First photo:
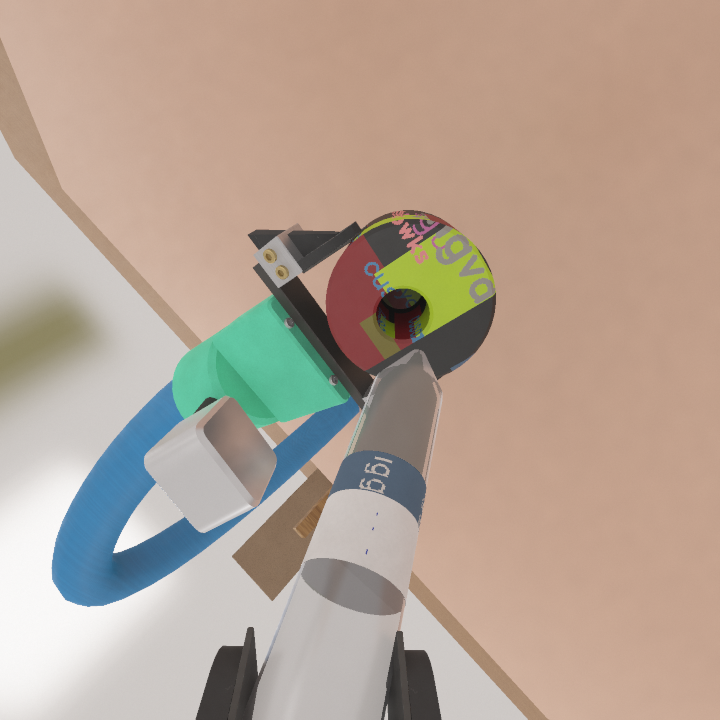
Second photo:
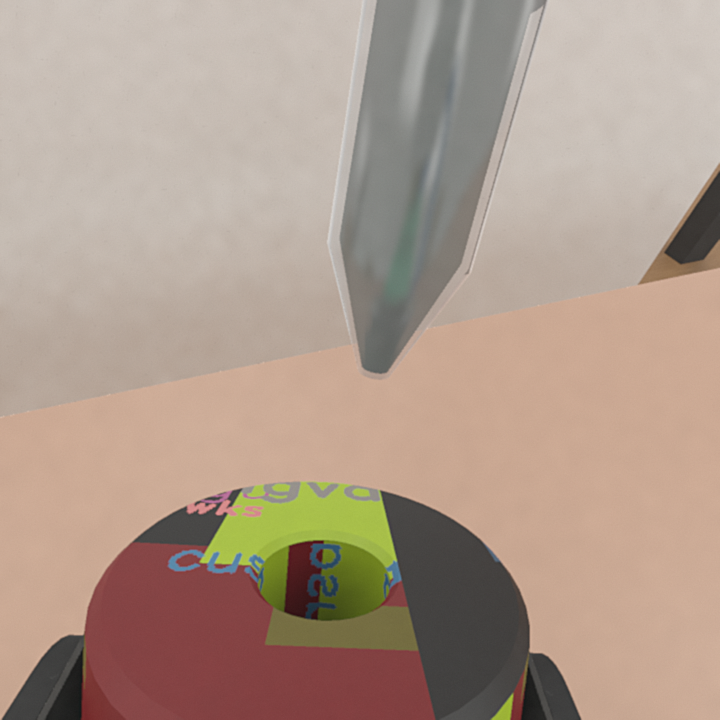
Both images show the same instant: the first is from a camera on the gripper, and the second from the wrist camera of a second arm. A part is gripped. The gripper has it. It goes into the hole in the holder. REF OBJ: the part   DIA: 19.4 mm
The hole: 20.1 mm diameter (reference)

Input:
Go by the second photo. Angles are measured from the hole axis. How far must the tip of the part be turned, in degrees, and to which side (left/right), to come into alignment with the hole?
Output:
6 degrees, right

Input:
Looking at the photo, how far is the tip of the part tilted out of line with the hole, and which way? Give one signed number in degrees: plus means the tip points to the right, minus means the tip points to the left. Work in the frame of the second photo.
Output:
-6°

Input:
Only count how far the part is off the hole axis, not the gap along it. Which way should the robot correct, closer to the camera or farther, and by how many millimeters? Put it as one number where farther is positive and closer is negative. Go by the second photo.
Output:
-2 mm

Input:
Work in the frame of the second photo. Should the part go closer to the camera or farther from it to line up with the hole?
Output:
Closer

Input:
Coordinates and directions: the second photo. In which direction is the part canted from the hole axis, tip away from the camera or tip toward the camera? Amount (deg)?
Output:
18° away

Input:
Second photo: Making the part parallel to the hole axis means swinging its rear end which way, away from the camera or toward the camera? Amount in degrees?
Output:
18° away
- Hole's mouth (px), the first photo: (402, 315)
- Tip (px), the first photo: (417, 355)
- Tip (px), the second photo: (373, 372)
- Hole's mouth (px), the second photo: (325, 567)
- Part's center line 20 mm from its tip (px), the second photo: (403, 236)
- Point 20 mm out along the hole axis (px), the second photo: (335, 439)
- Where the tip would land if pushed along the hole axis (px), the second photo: (357, 562)
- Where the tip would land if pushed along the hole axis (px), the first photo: (413, 323)

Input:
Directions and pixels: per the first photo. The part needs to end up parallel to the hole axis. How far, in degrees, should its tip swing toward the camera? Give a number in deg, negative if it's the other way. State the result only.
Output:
-13
